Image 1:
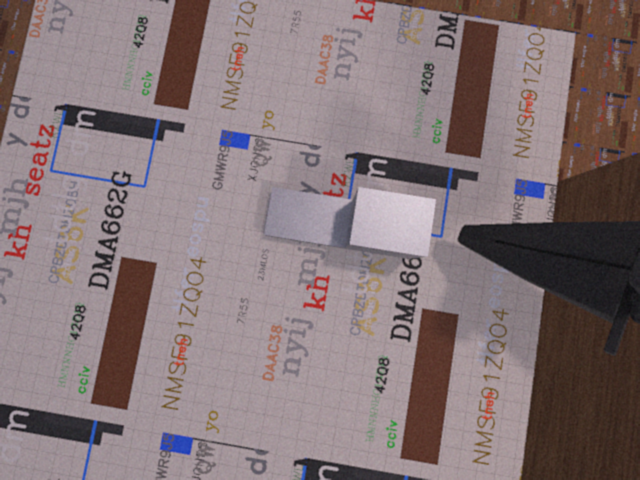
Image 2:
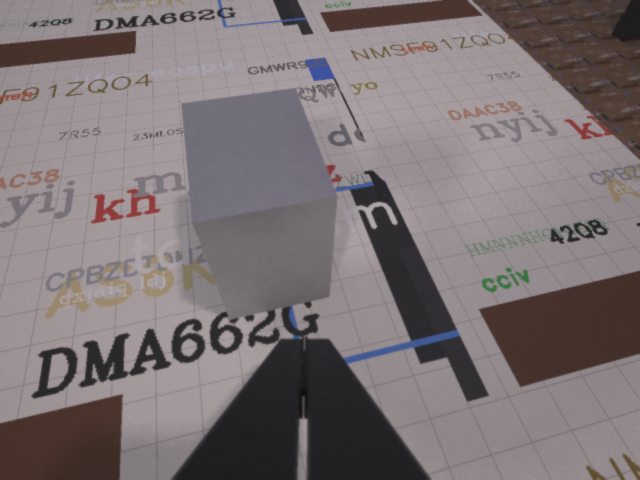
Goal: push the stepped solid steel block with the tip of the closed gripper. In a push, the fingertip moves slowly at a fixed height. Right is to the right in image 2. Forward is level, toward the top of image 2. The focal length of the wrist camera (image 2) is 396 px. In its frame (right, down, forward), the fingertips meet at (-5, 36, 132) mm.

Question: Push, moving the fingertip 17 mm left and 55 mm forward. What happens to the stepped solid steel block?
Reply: It slides along with almost no turn.

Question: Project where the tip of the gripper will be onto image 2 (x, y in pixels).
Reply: (266, 220)

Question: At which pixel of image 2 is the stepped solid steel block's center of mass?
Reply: (257, 193)
